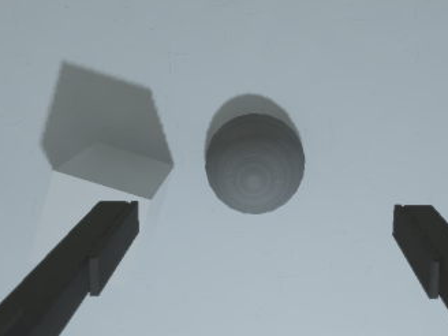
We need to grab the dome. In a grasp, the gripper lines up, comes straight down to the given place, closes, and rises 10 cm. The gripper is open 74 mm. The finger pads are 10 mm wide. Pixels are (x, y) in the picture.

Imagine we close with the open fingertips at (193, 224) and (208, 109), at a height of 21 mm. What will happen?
The fingers miss it, and close on air.
